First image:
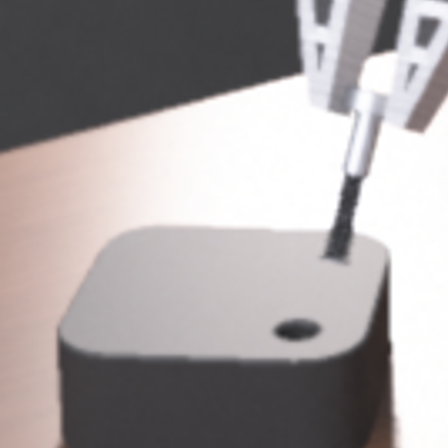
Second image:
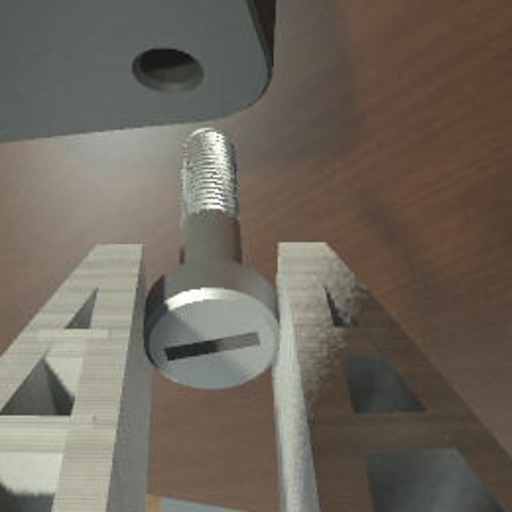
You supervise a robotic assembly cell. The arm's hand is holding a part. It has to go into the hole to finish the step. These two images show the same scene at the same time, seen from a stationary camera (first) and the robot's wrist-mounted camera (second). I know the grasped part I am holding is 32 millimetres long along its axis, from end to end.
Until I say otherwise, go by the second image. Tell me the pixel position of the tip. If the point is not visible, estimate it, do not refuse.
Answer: [209, 148]
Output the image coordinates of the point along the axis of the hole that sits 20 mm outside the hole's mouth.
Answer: [147, 207]
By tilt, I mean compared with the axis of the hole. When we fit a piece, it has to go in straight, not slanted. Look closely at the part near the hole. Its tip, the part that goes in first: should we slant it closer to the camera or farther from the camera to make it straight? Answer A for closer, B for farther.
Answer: A
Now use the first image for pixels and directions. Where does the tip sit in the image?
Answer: [333, 262]
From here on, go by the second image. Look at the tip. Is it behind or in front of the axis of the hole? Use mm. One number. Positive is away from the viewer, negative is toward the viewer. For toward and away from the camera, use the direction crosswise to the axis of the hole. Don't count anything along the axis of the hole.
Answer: -4
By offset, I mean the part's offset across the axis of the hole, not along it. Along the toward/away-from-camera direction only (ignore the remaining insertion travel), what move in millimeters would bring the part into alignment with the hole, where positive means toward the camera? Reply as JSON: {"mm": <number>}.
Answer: {"mm": -4}
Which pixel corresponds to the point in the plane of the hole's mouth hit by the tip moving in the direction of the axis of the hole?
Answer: [218, 60]
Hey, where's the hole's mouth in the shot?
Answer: [167, 71]
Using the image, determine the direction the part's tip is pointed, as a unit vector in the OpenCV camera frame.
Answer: [0.04, -0.66, 0.75]
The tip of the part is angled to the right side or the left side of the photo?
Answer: It is angled to the left side.
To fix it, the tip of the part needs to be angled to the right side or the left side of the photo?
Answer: It needs to be angled to the right side.
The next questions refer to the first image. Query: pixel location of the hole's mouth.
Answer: [297, 330]
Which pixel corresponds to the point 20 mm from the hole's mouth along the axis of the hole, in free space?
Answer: [294, 230]
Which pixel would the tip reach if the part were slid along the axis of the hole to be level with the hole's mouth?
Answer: [335, 328]
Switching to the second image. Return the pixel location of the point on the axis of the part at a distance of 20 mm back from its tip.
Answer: [210, 254]
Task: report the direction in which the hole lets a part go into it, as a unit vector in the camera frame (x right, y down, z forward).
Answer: [0.11, -0.93, 0.36]
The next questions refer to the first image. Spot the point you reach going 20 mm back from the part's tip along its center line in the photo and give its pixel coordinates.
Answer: [359, 155]
